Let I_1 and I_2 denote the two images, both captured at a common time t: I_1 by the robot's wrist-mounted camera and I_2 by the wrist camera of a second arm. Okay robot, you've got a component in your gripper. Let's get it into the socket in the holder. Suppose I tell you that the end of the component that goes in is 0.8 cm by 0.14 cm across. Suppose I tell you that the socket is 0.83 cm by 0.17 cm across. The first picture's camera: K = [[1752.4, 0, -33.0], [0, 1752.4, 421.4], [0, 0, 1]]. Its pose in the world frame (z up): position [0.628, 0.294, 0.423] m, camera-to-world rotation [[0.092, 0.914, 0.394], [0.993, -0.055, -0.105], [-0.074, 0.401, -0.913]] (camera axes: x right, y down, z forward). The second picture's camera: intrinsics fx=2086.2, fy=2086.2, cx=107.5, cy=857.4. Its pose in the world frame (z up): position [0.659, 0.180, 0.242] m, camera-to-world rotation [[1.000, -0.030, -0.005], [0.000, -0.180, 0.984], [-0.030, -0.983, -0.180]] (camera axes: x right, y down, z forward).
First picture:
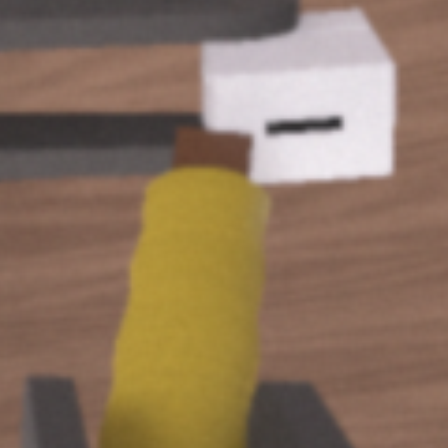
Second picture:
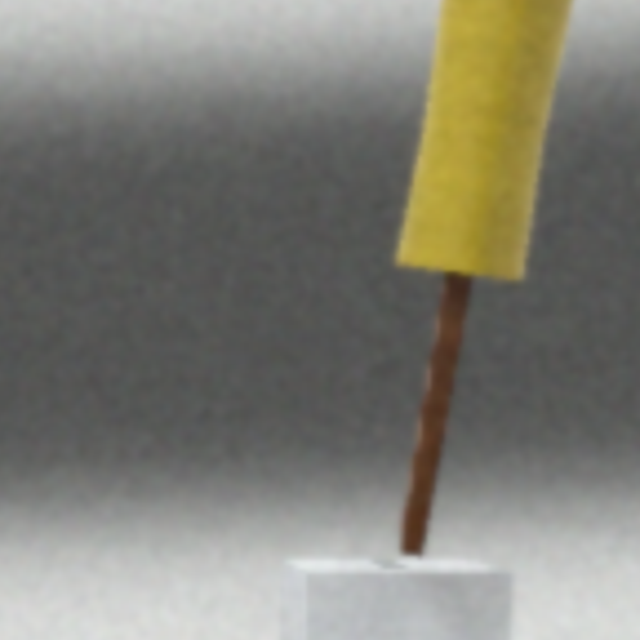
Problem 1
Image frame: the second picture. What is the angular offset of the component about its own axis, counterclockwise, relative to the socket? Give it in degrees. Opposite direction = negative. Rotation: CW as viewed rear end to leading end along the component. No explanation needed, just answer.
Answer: -7
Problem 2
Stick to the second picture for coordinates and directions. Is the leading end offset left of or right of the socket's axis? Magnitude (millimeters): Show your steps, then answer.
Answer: Leading end at (410, 546), socket at (389, 564)
Gap along the axis ≈ 1.4 mm
Pushed straight in, it lands at (409, 570)
Its miss has a component of 20.4 px right
Scale that way ≈ 16.68 px/mm
Offset = 20.4 / 16.68 = 1.2 mm
Final answer: right, 1.2 mm
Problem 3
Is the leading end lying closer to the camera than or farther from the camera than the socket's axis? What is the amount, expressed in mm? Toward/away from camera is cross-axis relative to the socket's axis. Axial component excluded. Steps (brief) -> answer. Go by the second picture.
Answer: The second picture: leading end at (410, 546), socket at (389, 564)
The first picture: leading end at (215, 135), socket at (303, 126)
Let g be the gap along the axis, d the offset away from the second picture's camera, and s the offset to the right in the second picture
s ≈ 1.2 mm
In the second picture it looks 1.0 mm out along the axis: 1.0 g + 0.04 d = 1.0
In the first picture it looks -8.9 mm across the axis (right is positive): 0.89 d - 0.45 s = -8.9
Solving: g = 1.4 mm, d = -9.4 mm
Final answer: closer, 9.4 mm
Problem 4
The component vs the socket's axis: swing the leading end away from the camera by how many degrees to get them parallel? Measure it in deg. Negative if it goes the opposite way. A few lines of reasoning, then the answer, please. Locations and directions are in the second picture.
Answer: If it were straight, the component would be seen about 88° from end-on
It's seen about 83° from end-on
Its rear end leans 88 - 83 = 5° closer to the camera, so its leading end points farther from the camera
Final answer: -5
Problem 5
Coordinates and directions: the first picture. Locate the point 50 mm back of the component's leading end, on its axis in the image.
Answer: (183, 384)
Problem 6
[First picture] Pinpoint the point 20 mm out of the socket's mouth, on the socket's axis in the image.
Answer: (325, 183)
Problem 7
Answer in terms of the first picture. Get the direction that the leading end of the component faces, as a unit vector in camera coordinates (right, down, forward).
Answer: [0.17, -0.55, 0.82]
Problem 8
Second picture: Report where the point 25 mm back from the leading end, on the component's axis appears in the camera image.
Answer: (490, 94)
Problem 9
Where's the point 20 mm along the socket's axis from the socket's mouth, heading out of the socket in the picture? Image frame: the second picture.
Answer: (397, 234)
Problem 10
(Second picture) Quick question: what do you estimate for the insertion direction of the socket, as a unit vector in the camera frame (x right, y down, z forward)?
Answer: [0.00, 0.98, 0.18]
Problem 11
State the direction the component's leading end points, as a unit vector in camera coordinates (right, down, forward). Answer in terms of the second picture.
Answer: [-0.13, 0.95, 0.29]
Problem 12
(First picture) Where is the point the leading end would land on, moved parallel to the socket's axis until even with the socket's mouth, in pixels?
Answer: (215, 131)
